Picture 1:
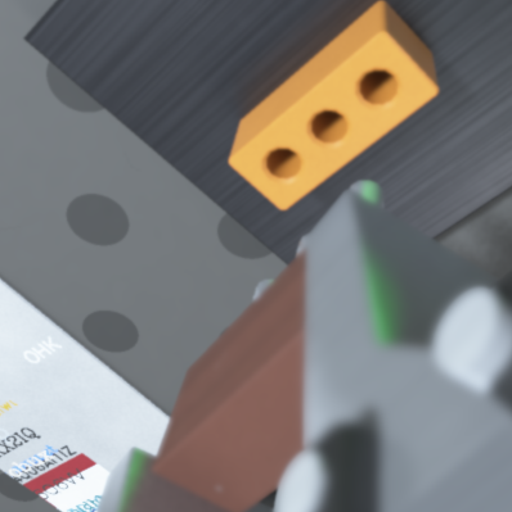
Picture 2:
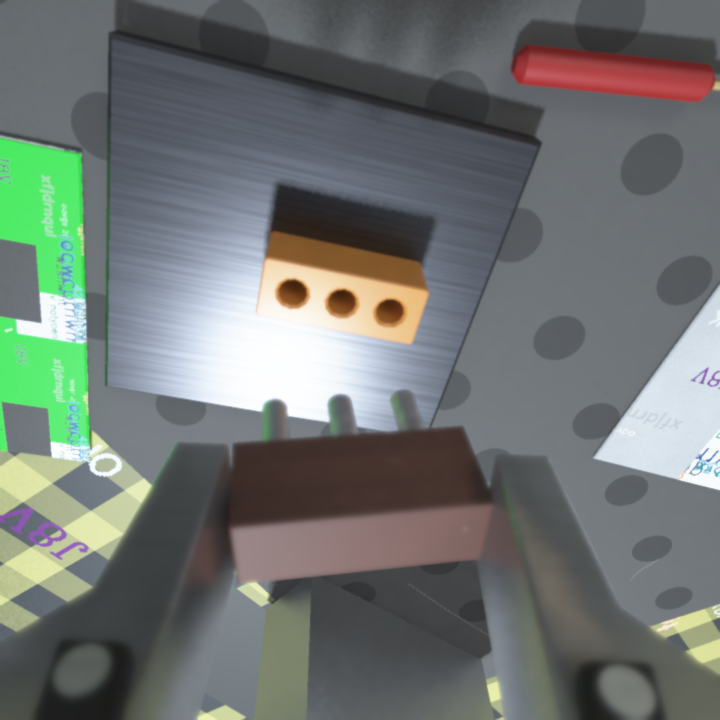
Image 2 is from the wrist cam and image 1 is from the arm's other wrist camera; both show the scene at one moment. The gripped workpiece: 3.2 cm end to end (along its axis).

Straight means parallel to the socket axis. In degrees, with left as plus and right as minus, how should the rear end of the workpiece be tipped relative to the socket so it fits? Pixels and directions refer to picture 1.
-5°

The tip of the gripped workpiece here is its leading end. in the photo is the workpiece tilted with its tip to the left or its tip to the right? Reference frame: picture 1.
right

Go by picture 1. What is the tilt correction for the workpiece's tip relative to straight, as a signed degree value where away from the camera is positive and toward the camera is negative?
+4°

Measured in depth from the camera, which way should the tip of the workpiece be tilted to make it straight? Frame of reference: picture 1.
Away from the camera

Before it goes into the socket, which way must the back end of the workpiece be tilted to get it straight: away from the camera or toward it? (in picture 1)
The back end must be tilted 4° toward the camera.

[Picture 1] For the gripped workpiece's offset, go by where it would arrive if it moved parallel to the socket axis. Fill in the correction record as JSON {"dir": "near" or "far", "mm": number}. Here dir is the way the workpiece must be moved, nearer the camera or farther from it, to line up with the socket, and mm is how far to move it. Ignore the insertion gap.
{"dir": "far", "mm": 1.3}

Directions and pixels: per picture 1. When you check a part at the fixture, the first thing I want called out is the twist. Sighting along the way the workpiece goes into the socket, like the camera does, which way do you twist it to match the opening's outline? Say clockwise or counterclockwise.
clockwise

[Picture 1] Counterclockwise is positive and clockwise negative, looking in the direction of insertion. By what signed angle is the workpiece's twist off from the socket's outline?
+12°

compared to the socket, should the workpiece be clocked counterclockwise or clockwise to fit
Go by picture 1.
clockwise
